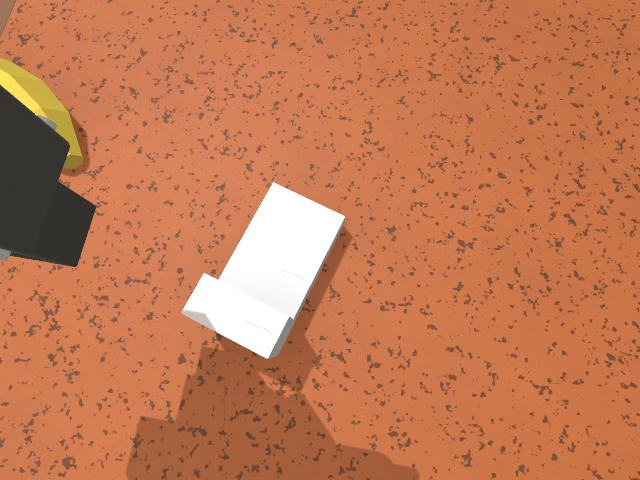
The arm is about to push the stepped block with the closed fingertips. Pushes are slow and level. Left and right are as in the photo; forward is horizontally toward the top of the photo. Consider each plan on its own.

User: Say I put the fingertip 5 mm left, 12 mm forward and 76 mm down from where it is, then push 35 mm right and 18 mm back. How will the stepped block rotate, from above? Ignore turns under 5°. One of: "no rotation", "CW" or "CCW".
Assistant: CCW

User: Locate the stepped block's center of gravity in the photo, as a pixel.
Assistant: [267, 279]

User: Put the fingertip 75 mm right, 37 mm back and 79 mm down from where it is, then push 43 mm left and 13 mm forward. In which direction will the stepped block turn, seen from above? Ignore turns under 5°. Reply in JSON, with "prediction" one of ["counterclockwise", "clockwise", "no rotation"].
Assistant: {"prediction": "clockwise"}

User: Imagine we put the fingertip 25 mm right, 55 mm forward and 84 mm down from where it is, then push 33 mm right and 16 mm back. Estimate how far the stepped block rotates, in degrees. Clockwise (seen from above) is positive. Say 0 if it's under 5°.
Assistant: 24

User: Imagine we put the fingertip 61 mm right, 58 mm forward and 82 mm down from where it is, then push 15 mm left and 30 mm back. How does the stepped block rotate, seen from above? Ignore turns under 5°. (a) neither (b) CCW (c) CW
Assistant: b
